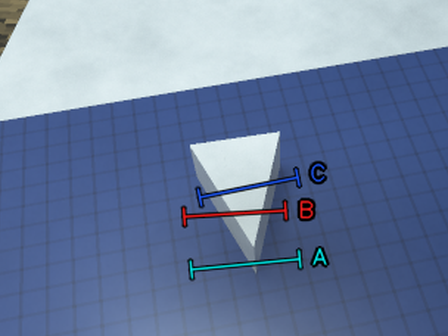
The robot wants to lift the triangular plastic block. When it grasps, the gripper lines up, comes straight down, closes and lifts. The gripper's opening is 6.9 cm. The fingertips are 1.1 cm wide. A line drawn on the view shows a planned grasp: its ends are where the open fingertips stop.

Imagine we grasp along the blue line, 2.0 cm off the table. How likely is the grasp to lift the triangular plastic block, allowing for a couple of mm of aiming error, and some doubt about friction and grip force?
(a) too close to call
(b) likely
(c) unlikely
b
